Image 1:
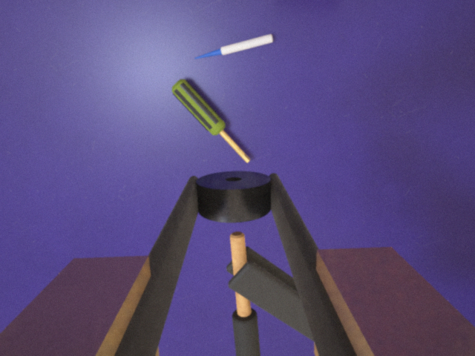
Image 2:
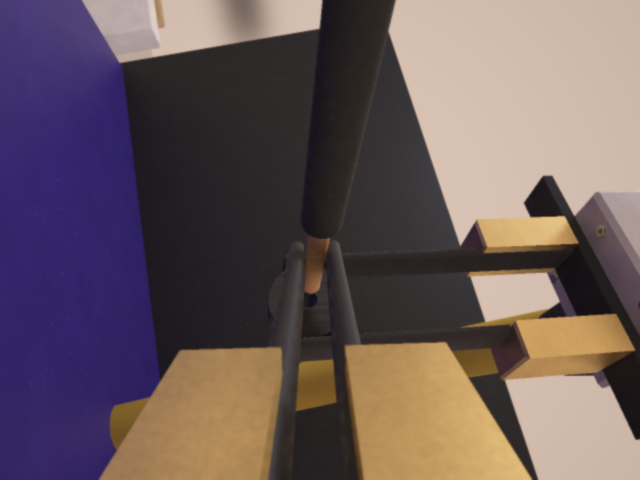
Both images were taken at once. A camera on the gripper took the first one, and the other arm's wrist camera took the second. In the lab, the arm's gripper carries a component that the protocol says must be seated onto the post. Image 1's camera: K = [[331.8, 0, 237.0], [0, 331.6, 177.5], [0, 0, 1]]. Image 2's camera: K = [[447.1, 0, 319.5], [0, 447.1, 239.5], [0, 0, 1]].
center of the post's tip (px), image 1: [236, 233]
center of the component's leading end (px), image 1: [234, 209]
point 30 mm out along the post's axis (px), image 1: [230, 165]
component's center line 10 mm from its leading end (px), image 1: [233, 186]
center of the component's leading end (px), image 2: [308, 299]
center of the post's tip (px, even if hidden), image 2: [310, 286]
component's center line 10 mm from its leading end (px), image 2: [306, 311]
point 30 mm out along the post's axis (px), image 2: [305, 318]
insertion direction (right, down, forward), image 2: [0.09, -0.53, -0.84]
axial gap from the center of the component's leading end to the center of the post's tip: 11.0 mm
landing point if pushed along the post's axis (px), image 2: [310, 286]
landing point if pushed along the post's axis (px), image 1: [236, 233]
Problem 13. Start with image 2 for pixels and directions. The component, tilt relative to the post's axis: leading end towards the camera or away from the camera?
away
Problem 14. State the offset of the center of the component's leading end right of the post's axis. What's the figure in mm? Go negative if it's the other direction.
0.0
